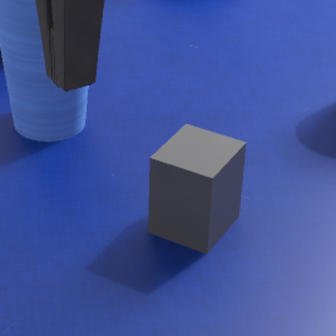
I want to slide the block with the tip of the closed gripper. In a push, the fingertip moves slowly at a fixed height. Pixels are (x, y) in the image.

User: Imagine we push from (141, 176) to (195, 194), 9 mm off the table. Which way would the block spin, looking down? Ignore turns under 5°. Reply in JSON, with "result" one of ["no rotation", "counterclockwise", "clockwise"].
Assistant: {"result": "clockwise"}
